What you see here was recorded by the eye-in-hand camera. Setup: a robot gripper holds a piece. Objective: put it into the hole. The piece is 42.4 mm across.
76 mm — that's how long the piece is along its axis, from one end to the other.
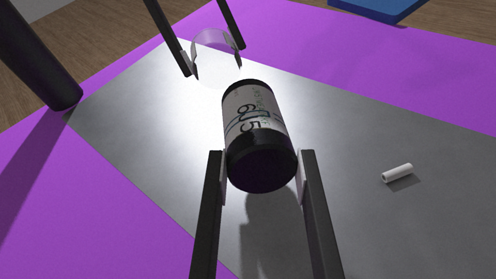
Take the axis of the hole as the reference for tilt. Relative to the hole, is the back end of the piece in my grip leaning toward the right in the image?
No
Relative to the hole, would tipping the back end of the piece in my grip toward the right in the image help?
Yes
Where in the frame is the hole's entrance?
[217, 67]
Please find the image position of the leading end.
[247, 101]
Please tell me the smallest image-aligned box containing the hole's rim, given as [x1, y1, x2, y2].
[193, 44, 241, 88]
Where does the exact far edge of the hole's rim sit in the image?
[224, 87]
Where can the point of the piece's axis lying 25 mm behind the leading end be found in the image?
[252, 120]
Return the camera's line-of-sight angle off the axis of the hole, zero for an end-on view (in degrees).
27
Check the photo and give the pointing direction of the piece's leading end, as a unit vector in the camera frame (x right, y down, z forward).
[-0.12, -0.65, 0.75]
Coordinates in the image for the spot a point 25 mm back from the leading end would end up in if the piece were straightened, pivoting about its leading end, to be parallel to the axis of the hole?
[255, 119]
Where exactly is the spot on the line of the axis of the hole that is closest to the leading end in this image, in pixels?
[229, 107]
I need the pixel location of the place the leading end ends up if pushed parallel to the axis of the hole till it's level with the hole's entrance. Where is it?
[233, 62]
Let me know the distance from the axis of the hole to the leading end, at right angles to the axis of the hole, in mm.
16
